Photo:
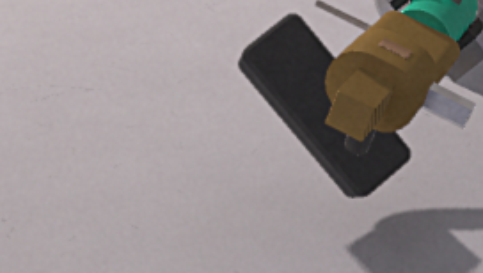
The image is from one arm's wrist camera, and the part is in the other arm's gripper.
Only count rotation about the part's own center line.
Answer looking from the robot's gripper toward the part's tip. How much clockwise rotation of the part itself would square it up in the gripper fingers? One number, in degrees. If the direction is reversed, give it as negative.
-26
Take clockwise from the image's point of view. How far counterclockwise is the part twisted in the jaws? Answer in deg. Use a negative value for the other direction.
+26
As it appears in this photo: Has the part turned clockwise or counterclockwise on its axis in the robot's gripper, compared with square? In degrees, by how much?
26° counterclockwise
